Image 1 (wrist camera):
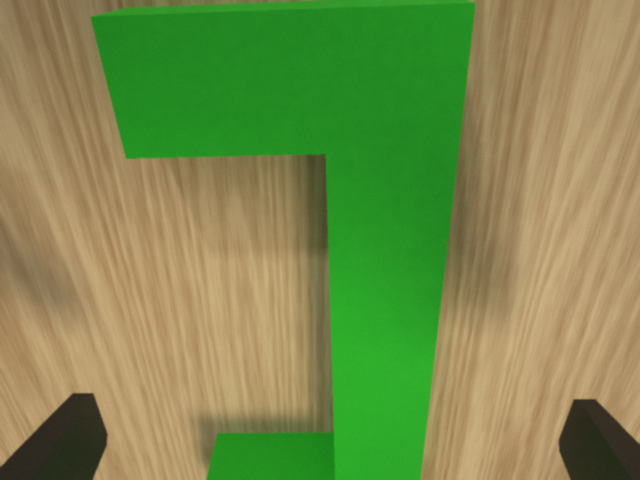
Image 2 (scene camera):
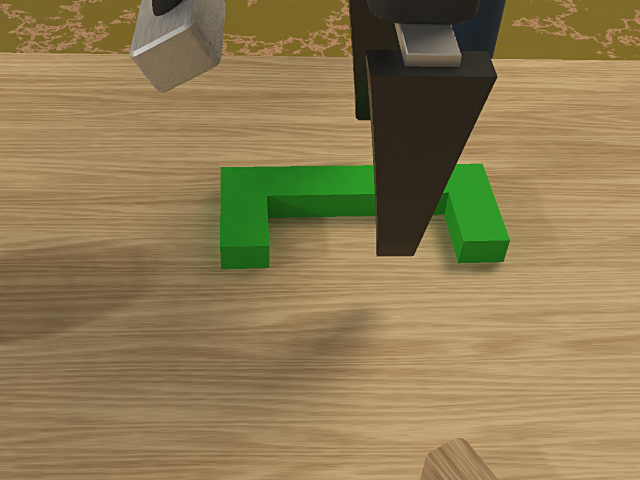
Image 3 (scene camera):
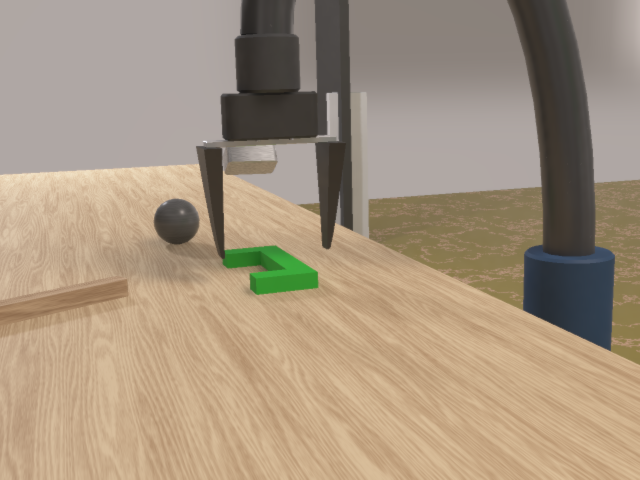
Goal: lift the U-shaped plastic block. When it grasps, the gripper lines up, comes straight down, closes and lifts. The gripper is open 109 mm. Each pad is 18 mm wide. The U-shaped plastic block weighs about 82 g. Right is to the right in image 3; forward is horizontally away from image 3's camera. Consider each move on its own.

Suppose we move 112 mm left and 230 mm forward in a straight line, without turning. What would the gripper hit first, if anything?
The ball

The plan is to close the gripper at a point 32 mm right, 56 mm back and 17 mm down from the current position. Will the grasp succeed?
Yes

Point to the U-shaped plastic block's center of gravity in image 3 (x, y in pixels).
(274, 267)

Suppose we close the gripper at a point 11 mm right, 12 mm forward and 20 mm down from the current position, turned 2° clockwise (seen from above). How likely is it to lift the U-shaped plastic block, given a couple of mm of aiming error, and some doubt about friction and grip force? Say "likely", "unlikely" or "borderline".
likely

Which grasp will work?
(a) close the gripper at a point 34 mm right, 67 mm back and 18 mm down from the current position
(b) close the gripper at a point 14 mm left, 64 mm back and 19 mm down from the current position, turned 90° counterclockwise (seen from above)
(b)

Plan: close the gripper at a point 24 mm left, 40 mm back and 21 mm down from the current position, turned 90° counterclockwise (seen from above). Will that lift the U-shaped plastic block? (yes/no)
yes

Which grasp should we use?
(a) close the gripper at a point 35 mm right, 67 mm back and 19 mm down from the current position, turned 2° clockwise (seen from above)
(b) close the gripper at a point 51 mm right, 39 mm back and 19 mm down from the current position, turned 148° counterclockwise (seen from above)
(b)

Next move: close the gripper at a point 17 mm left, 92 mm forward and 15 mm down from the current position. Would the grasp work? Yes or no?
No

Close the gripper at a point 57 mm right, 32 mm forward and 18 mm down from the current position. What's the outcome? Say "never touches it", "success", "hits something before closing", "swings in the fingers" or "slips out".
hits something before closing

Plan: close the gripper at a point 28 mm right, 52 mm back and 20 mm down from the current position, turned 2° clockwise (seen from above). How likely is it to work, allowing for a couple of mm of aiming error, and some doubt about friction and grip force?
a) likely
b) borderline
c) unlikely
a
